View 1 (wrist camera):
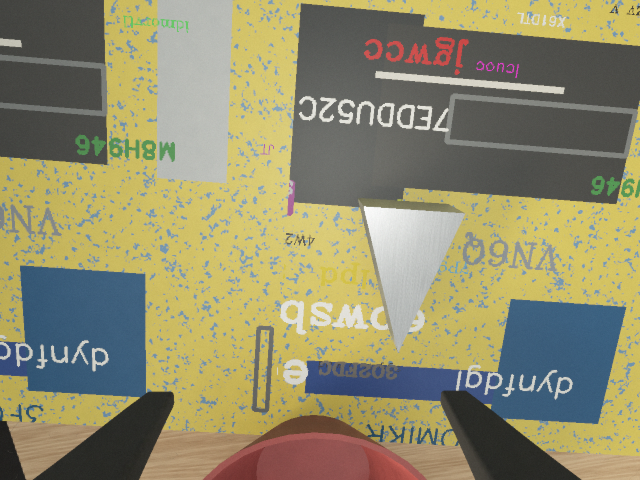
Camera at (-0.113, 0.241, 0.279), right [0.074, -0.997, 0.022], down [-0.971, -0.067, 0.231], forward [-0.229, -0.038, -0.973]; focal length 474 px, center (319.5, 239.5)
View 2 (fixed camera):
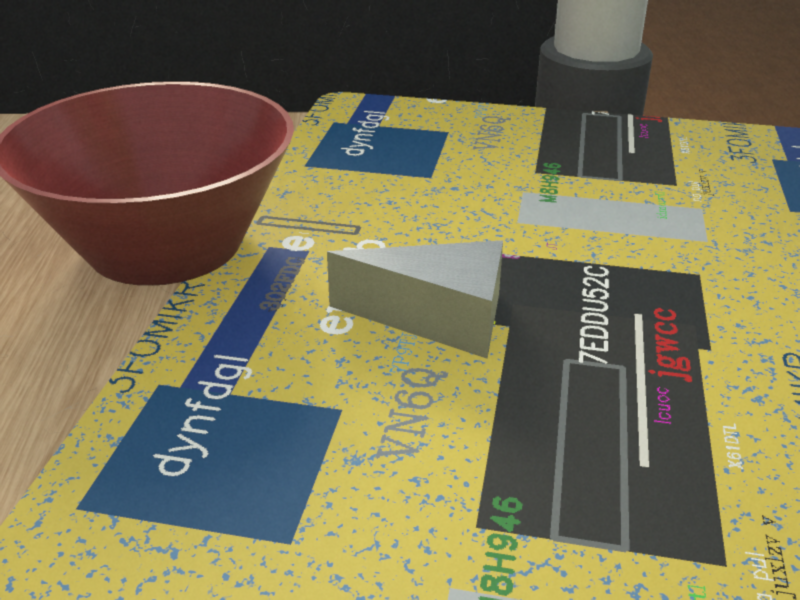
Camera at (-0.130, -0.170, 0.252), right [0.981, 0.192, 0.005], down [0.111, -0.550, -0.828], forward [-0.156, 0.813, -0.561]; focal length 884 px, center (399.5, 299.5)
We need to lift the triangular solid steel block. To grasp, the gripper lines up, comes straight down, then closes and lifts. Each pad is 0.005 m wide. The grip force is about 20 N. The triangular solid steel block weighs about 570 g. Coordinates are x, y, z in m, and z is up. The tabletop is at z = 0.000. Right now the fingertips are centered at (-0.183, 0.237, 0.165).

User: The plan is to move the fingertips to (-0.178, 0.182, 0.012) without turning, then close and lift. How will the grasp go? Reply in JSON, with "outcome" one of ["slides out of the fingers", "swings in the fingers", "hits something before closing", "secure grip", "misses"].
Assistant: {"outcome": "secure grip"}

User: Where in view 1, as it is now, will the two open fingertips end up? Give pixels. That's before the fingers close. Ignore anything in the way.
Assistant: (342, 248) and (463, 249)

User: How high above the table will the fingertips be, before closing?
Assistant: 0.012 m

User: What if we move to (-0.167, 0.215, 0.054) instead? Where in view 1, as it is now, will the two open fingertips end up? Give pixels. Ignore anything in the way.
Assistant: (282, 243) and (427, 244)

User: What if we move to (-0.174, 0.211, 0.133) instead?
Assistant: (280, 323) and (494, 323)
